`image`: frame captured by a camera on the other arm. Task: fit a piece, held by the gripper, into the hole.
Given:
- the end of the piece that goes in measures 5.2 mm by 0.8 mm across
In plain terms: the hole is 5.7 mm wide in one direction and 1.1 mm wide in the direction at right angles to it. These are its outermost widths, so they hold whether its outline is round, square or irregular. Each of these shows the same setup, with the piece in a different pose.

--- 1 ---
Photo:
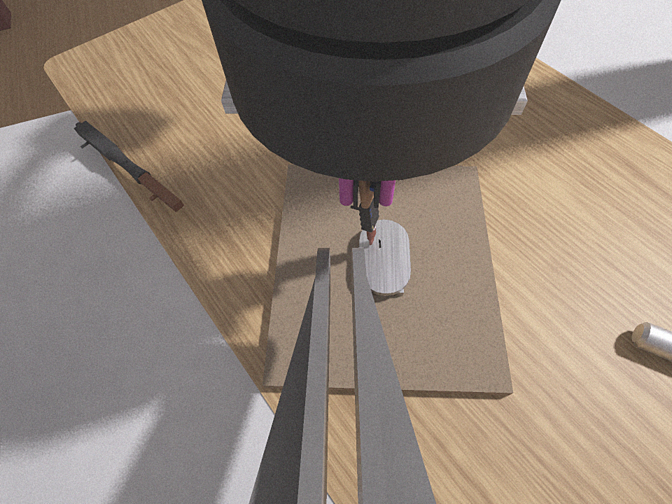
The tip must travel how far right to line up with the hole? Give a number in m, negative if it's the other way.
0.0039
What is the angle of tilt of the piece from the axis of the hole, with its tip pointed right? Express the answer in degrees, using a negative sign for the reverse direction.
6
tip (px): [372, 242]
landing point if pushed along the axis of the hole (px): [372, 243]

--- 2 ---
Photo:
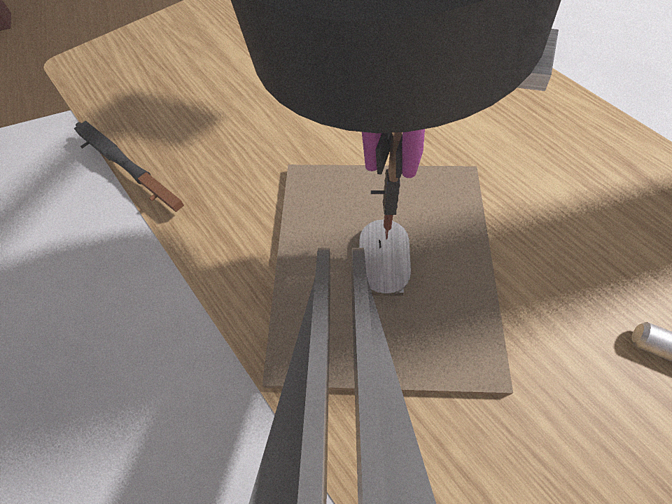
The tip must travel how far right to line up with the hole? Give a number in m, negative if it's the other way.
-0.0026
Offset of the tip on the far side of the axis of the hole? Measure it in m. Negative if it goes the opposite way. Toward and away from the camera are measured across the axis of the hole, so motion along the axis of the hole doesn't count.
-0.0018
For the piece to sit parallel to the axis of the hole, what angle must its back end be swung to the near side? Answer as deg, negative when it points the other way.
15
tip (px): [386, 236]
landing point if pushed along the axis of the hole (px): [384, 247]

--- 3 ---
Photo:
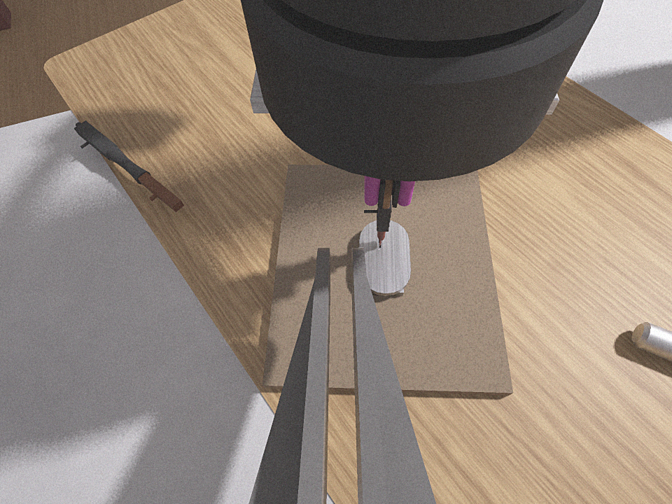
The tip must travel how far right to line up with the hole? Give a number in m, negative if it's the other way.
0.0000
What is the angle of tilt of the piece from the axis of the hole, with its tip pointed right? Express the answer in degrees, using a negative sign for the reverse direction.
0
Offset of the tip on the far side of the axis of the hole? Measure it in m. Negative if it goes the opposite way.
0.0000
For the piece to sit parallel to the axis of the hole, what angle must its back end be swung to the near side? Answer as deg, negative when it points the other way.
0
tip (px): [380, 241]
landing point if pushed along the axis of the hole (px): [379, 244]

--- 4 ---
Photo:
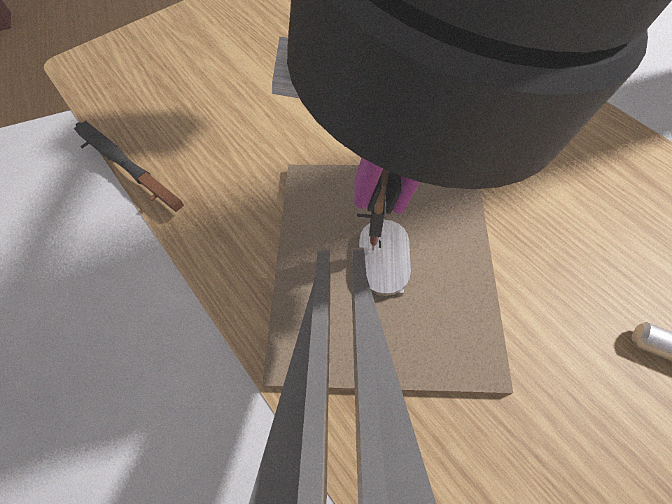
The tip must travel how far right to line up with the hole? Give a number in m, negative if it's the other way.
0.0032
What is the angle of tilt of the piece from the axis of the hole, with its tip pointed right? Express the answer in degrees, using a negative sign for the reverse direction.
-1
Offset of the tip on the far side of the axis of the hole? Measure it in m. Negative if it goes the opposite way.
-0.0040
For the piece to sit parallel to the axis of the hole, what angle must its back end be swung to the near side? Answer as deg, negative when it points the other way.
0
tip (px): [373, 247]
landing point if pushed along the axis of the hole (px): [372, 250]

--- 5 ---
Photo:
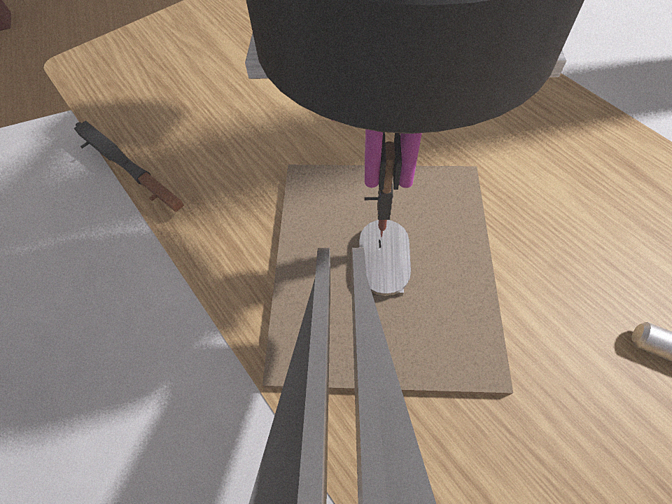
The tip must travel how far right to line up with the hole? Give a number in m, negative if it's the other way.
-0.0001
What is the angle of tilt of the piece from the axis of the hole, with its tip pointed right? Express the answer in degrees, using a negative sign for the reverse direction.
1
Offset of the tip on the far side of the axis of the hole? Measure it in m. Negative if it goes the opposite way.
0.0001
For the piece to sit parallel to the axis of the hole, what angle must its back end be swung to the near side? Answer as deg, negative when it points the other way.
3
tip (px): [381, 233]
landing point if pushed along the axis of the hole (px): [380, 243]

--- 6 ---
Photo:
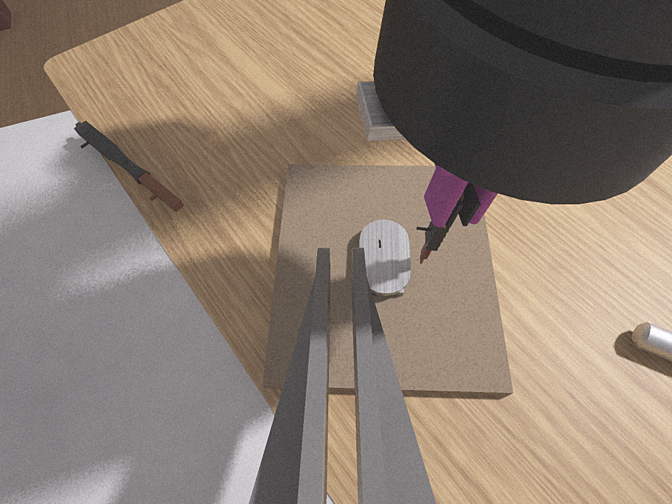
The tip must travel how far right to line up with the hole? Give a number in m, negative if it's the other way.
-0.0216
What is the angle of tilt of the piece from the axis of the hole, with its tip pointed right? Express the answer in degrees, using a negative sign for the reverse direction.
-6
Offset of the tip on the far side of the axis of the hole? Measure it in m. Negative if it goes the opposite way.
-0.0046
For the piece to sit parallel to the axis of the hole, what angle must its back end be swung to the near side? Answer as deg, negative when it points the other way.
4
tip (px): [420, 260]
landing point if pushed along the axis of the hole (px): [420, 260]

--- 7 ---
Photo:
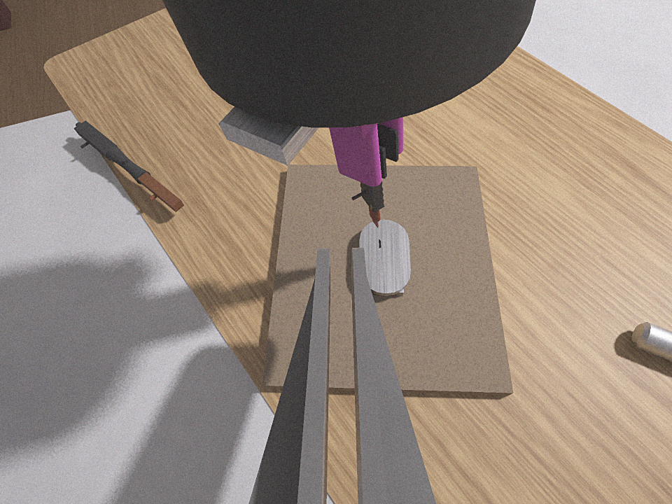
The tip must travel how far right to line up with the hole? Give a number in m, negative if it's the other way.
0.0029
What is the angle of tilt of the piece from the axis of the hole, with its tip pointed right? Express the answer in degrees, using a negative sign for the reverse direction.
7
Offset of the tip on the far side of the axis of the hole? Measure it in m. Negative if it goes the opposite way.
-0.0032
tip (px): [375, 224]
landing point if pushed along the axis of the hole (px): [373, 248]

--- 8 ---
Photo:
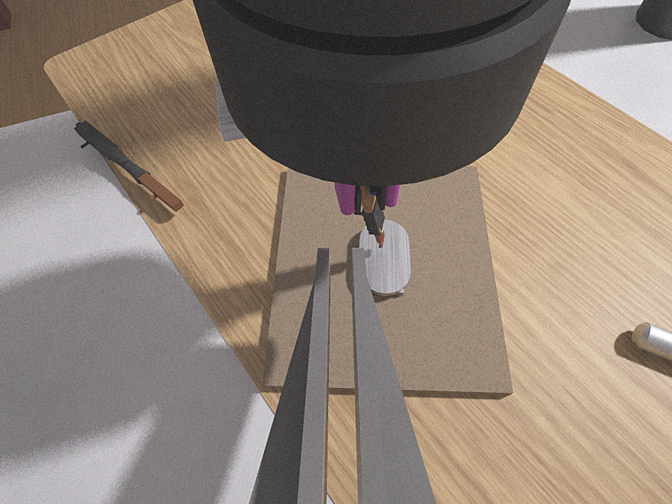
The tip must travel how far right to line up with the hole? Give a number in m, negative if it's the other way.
-0.0013
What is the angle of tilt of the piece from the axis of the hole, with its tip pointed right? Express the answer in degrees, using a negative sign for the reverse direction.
12
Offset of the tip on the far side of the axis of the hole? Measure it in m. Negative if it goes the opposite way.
-0.0035
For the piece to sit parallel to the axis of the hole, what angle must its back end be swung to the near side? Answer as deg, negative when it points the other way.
-3
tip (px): [382, 244]
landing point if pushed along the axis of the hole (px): [381, 250]
